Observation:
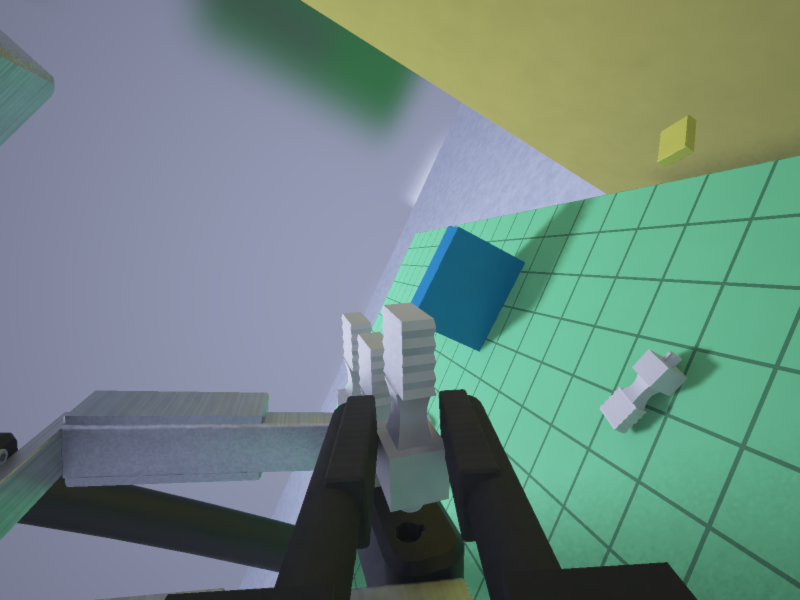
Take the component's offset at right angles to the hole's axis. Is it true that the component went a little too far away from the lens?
No

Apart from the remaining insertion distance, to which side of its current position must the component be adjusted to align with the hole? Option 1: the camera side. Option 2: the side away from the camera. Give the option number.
2

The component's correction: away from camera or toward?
Away from the camera.

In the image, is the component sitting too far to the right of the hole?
Yes

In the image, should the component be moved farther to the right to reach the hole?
No
